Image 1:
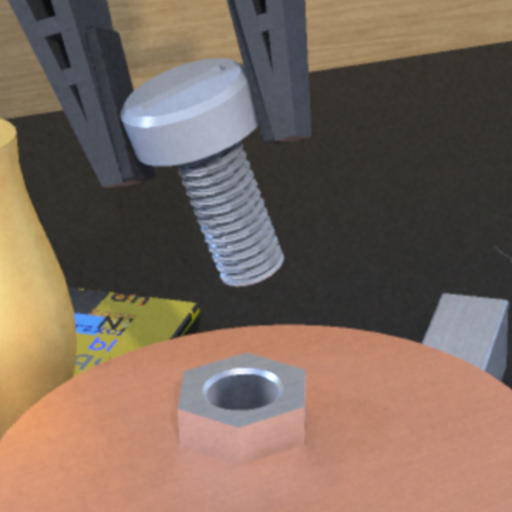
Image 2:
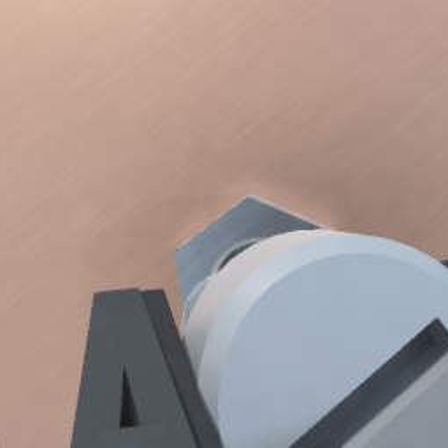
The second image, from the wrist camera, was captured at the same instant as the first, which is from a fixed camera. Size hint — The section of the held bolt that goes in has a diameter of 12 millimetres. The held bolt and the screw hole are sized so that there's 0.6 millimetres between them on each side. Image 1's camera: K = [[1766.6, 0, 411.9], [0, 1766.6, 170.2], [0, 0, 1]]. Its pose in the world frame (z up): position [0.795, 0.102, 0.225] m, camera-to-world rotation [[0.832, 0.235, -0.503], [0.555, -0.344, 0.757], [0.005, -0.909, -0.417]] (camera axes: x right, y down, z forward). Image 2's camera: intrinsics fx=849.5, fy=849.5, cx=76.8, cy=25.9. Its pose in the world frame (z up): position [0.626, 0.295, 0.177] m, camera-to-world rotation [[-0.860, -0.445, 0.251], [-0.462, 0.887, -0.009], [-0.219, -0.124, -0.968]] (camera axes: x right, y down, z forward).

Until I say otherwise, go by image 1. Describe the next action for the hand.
Tilt the held bolt's rear end 17° right, pivoting on its tip. Shift the held bolt 2.7 mm left and 1.4 mm to the far side. Then push it straight in.
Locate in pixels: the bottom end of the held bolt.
(253, 268)
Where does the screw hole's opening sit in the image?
(242, 388)
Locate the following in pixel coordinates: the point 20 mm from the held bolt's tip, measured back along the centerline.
(215, 171)
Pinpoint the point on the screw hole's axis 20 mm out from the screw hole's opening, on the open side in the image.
(238, 292)
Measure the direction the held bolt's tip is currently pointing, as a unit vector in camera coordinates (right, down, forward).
[0.28, 0.86, 0.43]
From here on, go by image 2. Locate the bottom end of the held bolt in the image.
(233, 324)
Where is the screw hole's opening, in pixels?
(262, 291)
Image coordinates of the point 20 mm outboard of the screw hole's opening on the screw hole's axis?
(261, 323)
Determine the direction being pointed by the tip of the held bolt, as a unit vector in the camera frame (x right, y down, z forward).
[-0.07, 0.19, 0.98]
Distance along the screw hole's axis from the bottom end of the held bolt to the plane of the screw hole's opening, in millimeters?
25.3 mm
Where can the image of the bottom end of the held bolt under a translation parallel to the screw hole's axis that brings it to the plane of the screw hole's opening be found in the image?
(240, 285)
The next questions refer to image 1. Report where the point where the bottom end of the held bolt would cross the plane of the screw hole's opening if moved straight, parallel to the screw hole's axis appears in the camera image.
(257, 392)
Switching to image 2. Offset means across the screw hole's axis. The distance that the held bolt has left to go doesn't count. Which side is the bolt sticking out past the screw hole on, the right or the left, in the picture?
left
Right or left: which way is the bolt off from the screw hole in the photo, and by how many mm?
Left, 2.9 mm
